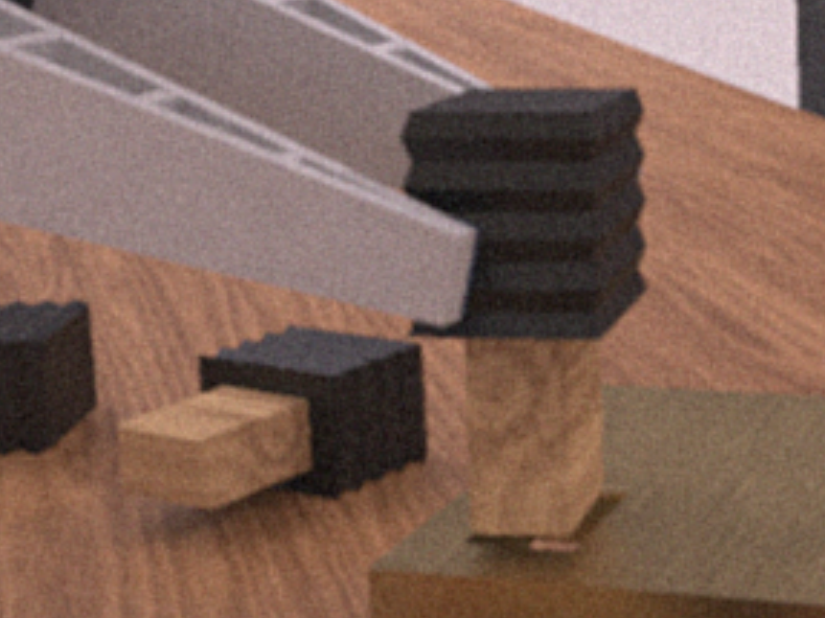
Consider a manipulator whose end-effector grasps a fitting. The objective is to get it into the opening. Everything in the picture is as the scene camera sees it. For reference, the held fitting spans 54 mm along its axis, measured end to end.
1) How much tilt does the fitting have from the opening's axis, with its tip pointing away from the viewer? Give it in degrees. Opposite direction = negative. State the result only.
-3
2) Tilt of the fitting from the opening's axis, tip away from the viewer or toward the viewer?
toward
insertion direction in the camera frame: [0.02, 0.98, 0.19]
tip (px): (539, 512)
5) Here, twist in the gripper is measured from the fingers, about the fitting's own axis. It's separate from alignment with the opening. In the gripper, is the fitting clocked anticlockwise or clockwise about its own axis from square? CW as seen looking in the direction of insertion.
anticlockwise
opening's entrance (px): (549, 517)
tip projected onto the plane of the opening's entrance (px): (539, 521)
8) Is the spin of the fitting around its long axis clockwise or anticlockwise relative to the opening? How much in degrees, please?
9° anticlockwise
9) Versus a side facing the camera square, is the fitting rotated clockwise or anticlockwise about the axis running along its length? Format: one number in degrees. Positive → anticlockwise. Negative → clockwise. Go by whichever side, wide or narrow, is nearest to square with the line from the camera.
-13
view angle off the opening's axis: 71°
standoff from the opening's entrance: 1.3 mm
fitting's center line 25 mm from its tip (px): (534, 321)
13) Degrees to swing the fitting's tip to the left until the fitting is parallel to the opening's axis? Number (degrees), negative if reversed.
-1
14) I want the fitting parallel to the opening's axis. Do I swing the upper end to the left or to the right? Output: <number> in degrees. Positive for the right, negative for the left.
-1
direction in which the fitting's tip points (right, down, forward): [0.01, 0.99, 0.14]
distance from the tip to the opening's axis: 2.0 mm
